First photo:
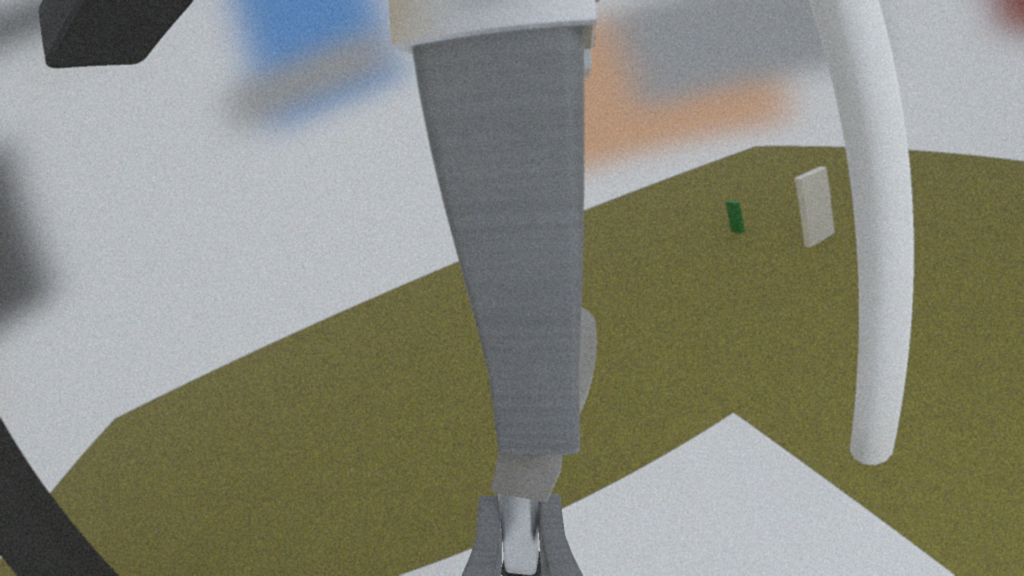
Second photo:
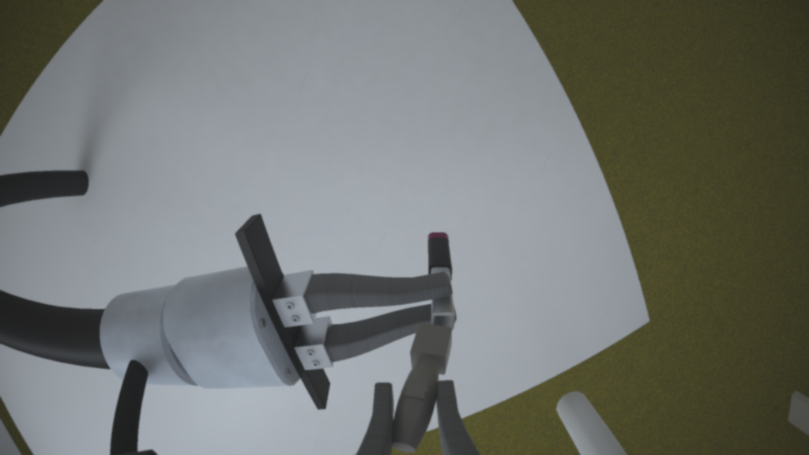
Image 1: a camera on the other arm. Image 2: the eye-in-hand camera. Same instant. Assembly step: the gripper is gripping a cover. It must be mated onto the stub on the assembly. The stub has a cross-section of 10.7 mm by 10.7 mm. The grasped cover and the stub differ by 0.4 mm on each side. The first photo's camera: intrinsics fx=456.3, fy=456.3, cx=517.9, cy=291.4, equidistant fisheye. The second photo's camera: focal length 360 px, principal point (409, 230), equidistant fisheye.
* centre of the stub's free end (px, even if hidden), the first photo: (517, 479)
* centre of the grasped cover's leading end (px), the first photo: (522, 473)
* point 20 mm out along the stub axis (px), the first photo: (515, 426)
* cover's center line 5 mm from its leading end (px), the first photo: (525, 464)
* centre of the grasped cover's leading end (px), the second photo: (435, 335)
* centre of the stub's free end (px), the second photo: (443, 322)
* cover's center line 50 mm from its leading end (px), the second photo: (407, 434)
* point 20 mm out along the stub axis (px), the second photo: (444, 351)
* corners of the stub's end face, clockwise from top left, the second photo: (434, 315), (452, 315), (452, 330), (433, 330)
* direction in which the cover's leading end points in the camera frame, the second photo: [0.25, -0.57, 0.78]
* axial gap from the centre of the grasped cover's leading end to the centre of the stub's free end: 6.3 mm
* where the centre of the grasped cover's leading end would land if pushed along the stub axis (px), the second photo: (435, 326)
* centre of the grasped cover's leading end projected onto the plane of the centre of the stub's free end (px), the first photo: (523, 489)
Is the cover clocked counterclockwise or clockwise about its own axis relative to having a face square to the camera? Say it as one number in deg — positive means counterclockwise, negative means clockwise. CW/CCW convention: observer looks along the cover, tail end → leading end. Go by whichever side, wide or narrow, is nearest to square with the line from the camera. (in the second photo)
10
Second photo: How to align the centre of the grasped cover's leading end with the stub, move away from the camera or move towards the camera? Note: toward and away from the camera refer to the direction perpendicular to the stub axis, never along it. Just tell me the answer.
towards
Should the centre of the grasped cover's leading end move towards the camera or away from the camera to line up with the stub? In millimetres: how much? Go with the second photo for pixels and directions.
towards, 1.9 mm
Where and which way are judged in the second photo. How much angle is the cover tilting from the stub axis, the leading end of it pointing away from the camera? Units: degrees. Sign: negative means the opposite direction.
-11
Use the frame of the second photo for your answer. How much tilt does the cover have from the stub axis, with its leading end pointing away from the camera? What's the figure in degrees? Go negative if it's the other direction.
-11
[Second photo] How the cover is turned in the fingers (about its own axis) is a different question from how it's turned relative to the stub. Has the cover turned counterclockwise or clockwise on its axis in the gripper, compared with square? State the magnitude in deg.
counterclockwise, 2 degrees
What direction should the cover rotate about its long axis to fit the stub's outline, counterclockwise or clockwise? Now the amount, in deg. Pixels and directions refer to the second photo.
clockwise, 1 degree
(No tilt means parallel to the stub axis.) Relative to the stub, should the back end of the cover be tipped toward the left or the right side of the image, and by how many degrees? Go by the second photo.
Toward the right side, 13 degrees
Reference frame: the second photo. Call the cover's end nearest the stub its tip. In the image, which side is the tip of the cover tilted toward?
Right
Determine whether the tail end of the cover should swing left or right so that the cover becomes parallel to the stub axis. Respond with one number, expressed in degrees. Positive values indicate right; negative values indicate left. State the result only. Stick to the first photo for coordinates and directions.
-9
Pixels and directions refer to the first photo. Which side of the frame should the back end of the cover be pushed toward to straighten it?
Left
